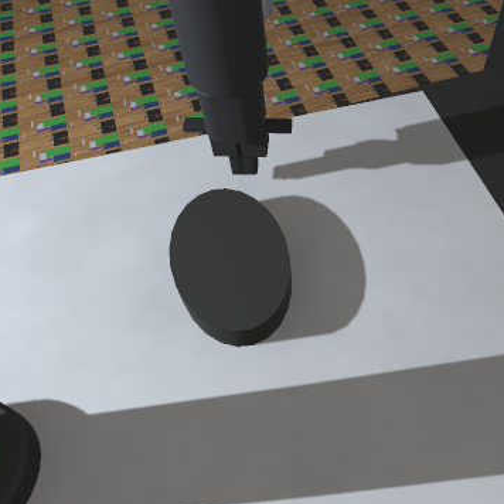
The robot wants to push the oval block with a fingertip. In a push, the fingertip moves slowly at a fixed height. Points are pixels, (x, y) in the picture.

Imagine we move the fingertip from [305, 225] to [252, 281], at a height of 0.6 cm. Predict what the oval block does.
It slides, and turns clockwise by about 30° (seen from above).
